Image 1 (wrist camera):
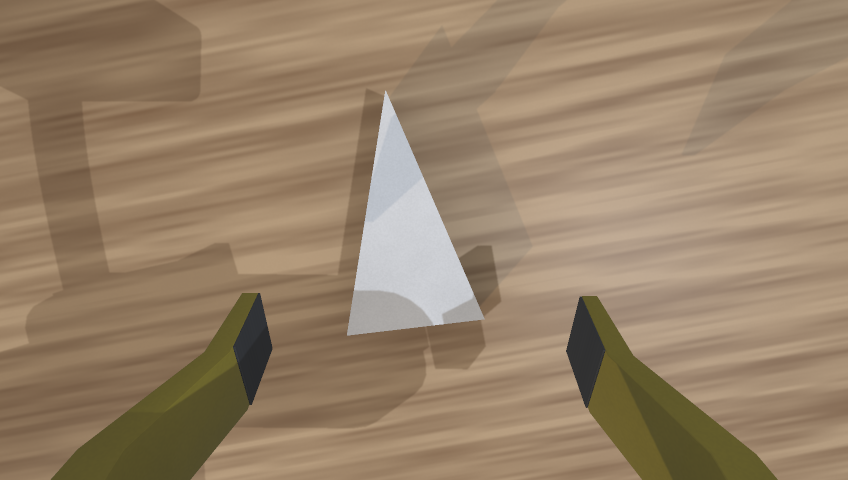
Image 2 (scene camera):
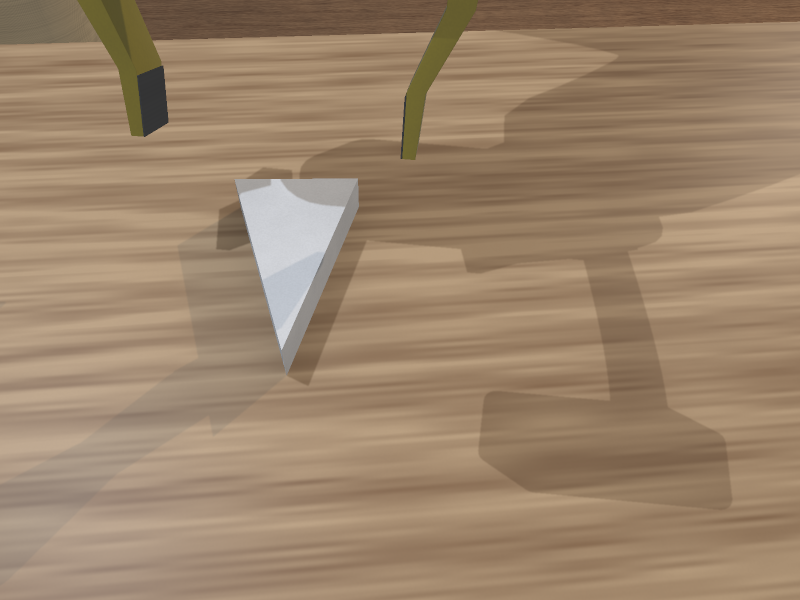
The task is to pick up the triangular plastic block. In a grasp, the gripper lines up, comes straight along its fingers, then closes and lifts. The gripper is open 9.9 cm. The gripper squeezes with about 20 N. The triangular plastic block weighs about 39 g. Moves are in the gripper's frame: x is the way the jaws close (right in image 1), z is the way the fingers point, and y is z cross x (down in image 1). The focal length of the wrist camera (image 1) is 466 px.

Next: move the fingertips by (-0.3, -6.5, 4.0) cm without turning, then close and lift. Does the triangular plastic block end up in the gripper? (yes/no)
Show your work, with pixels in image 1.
Open fingertips: (258, 85) and (567, 89)
Their height above the table: 4.0 cm
Way in: clear.
Between the pads: nothing. They close 1.9 cm short of it.
Answer: no

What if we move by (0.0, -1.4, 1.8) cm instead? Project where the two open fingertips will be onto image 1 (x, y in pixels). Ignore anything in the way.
(275, 254) and (565, 257)

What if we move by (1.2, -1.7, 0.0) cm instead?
(297, 281) and (622, 284)

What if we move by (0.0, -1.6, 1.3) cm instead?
(269, 256) and (570, 260)

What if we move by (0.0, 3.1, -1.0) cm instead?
(273, 411) and (563, 413)

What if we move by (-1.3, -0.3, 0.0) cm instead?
(225, 314) and (534, 316)

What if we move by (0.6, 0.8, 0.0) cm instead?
(288, 339) and (585, 342)
